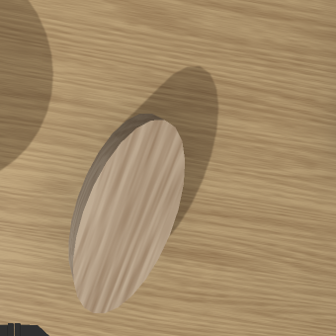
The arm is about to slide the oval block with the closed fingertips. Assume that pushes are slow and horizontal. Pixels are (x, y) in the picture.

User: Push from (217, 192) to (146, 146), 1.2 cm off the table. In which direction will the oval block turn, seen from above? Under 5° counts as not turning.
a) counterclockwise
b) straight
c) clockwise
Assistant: a
